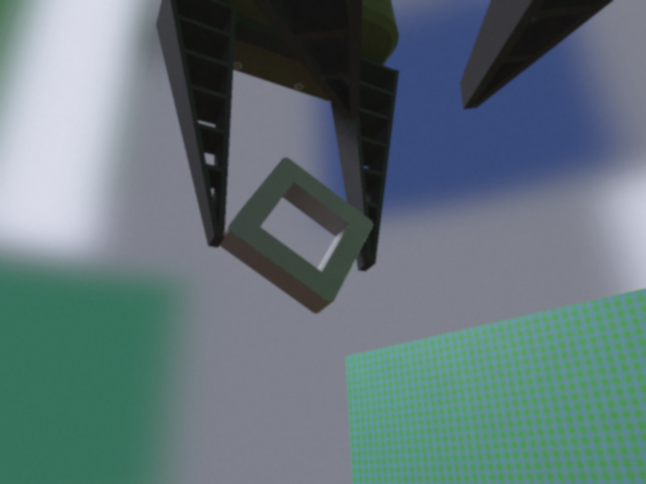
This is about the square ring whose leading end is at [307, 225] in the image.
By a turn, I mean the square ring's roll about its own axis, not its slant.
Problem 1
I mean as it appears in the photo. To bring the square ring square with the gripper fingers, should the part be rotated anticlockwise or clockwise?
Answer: Anticlockwise
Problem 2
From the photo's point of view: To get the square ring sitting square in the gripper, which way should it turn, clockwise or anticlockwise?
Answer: Anticlockwise
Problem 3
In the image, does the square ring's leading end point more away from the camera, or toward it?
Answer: Toward
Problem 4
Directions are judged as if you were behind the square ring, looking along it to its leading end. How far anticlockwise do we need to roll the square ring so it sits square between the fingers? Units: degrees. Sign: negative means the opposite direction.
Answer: -31.1
